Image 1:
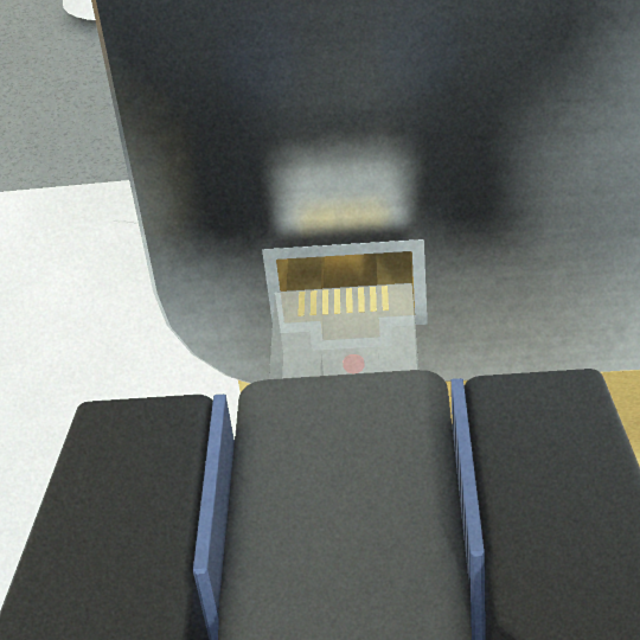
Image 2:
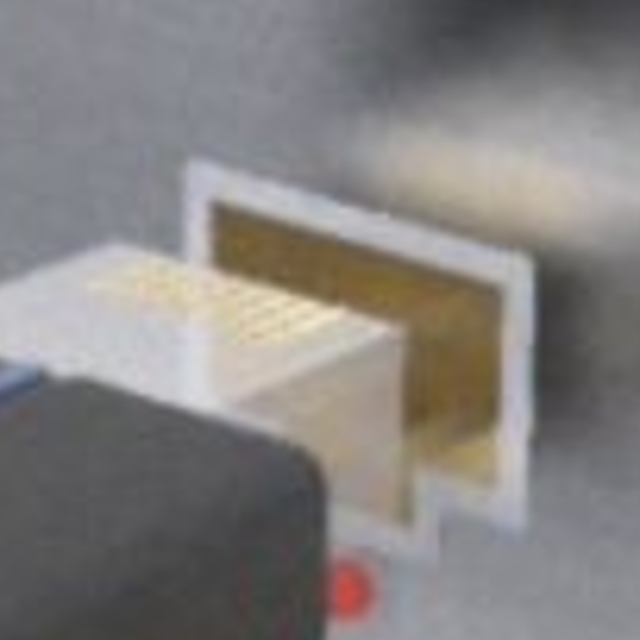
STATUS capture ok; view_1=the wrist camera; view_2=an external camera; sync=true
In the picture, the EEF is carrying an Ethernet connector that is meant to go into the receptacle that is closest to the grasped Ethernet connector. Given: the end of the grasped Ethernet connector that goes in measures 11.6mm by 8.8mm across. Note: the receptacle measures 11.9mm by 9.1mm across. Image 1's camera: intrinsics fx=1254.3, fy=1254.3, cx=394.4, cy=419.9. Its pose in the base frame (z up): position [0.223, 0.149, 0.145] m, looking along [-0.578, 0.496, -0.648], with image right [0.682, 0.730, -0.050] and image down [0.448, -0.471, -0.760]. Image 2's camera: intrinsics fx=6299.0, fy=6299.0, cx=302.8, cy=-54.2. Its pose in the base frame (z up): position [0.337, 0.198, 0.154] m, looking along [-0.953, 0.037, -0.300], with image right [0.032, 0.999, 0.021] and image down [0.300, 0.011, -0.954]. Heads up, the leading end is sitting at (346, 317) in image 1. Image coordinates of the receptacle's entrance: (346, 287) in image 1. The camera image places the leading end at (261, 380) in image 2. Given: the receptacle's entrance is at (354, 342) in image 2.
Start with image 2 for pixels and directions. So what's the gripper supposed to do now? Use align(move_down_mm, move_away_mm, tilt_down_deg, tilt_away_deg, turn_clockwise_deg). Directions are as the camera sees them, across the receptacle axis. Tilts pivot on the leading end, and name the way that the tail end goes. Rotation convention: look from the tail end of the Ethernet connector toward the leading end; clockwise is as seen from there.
align(0.0, -0.1, 0, 0, 0)
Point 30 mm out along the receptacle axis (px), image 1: (349, 527)
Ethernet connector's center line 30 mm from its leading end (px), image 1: (348, 575)
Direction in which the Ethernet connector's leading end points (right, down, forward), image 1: [-0.03, -0.65, 0.76]
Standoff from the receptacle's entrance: 4.6 mm
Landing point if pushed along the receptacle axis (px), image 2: (352, 342)
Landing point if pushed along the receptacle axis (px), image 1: (346, 287)

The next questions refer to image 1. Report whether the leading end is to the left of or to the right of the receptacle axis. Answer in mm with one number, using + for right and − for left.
-0.1

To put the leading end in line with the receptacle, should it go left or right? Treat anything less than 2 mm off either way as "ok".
ok
